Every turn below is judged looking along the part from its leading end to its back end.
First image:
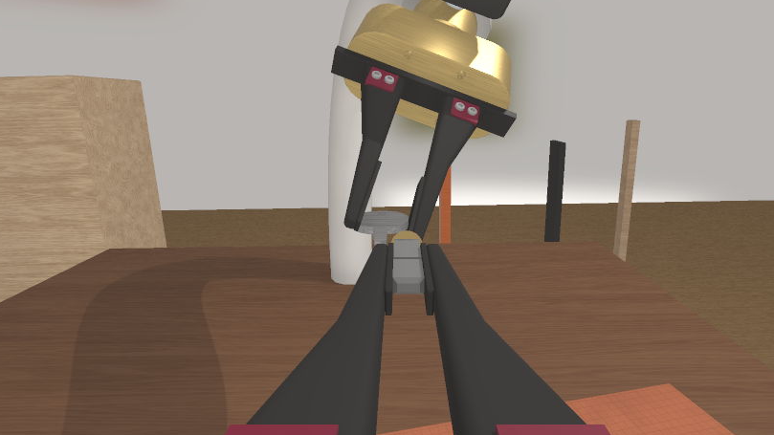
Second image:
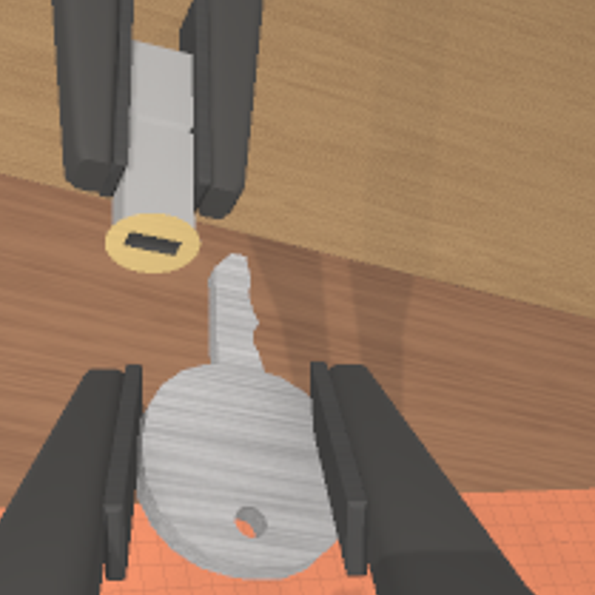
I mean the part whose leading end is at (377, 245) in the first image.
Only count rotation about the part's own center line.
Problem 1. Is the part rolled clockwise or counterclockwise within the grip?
counterclockwise
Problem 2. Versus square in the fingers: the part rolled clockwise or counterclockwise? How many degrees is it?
20° counterclockwise
